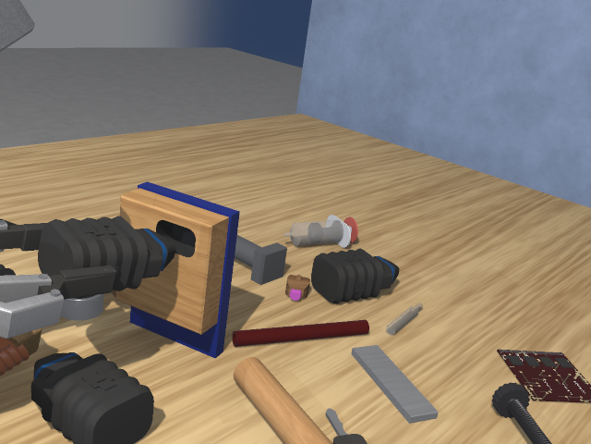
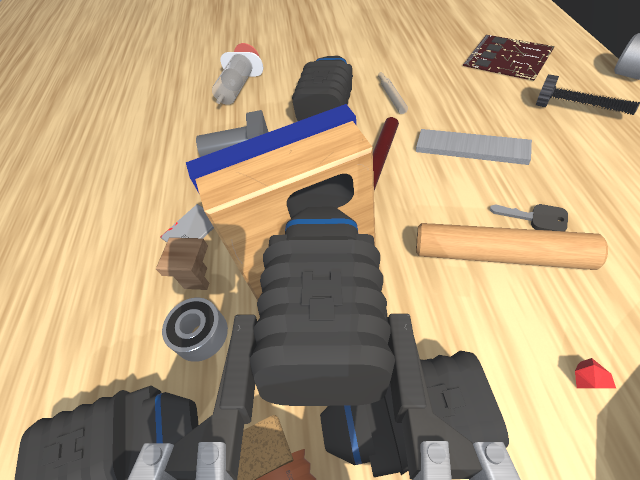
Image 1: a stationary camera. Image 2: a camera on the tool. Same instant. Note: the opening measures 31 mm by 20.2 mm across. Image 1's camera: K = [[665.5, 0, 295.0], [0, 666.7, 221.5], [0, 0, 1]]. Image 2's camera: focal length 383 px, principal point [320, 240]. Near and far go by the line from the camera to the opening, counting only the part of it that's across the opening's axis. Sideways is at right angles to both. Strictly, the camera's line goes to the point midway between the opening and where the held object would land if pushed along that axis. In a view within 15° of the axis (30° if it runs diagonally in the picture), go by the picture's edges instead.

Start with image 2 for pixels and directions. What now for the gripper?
Tilt the held insert's back end 19° right and 11° away from the camera, pivoting on its tip. Turn it 9° counterclockwise, as seen from its back end. Shift the held insert 3.4 mm right and 5.8 mm towards the camera. Then guide it straight in.
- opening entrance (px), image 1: [175, 238]
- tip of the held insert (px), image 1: [168, 248]
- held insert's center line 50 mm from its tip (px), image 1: [98, 254]
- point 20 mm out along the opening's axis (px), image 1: [156, 248]
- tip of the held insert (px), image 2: [321, 214]
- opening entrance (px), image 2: [321, 198]
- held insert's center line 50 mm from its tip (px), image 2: [322, 312]
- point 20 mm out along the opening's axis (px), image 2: [339, 231]
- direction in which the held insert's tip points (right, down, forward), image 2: [0.00, -0.74, 0.67]
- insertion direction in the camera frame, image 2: [-0.37, -0.73, 0.58]
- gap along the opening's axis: 3.5 mm
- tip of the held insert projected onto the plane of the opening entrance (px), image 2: [318, 209]
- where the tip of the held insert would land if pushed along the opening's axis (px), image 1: [171, 246]
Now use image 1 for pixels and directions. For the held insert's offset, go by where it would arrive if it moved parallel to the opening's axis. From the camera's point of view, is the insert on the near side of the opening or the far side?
The far side.
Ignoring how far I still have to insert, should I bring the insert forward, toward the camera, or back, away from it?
I should bring it forward.
